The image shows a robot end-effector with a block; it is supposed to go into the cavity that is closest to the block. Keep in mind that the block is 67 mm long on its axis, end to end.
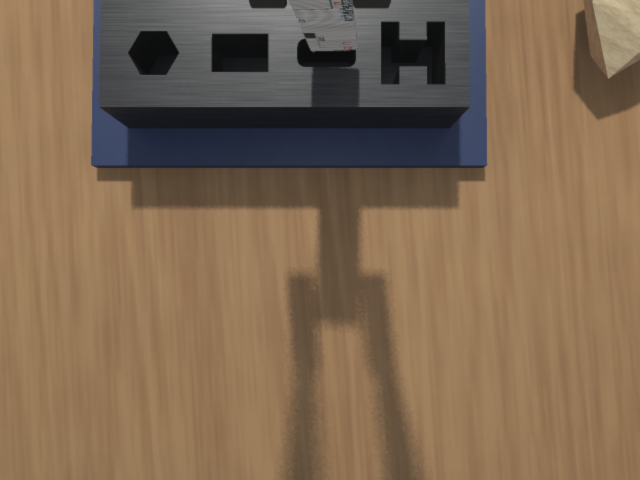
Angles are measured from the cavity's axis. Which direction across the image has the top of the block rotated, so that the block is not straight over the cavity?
Left

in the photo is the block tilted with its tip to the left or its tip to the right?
right

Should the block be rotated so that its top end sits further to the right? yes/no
yes

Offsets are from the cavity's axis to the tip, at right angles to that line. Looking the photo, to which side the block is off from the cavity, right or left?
Right

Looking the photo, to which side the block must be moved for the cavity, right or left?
Left

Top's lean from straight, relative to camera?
6° toward the camera.

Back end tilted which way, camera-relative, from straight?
Toward the camera.

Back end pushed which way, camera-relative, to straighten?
Away from the camera.
